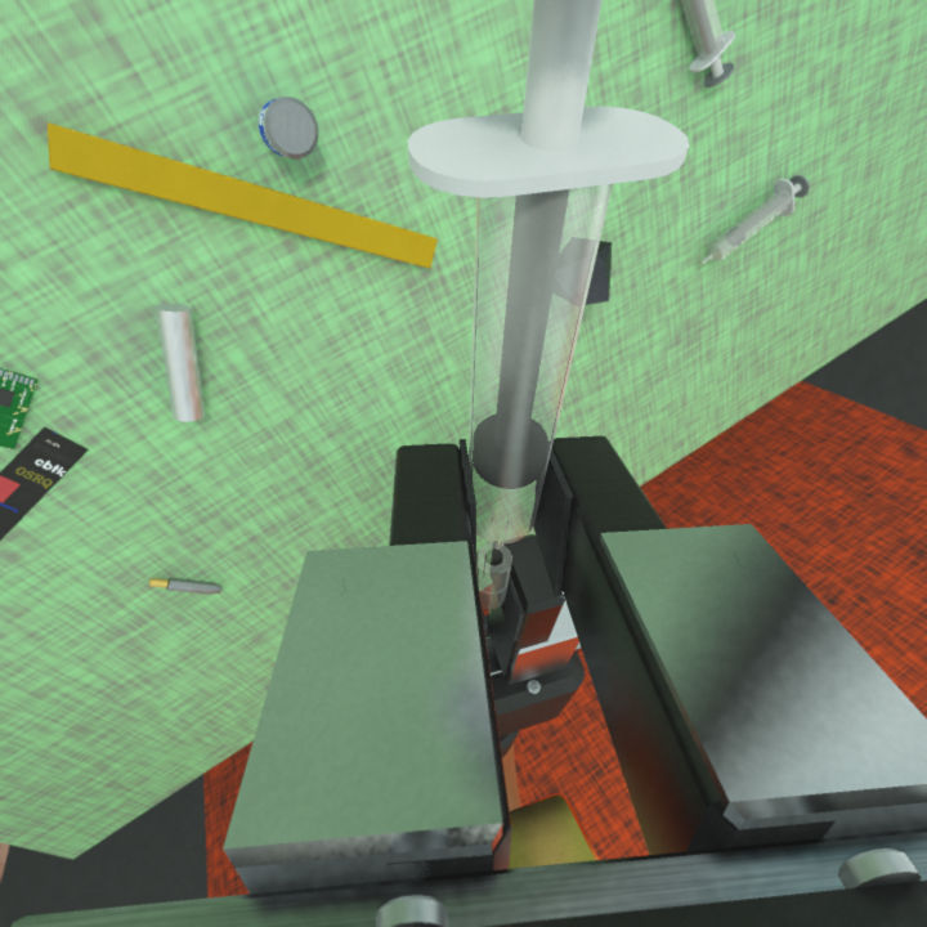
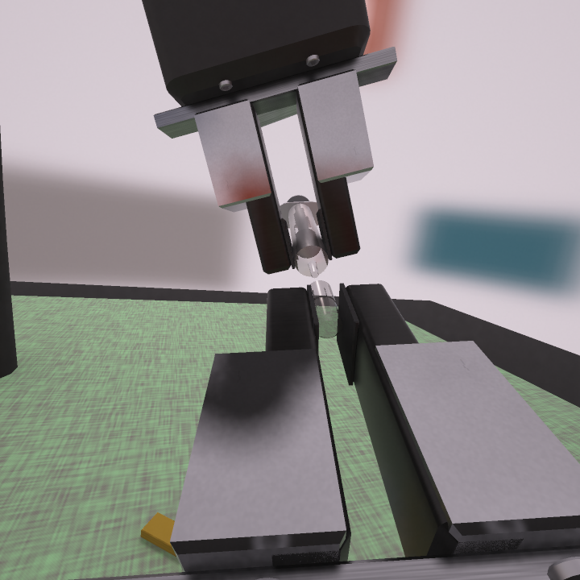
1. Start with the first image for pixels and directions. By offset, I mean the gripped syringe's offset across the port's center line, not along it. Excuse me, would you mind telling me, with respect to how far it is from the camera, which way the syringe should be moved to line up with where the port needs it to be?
Farther from the camera
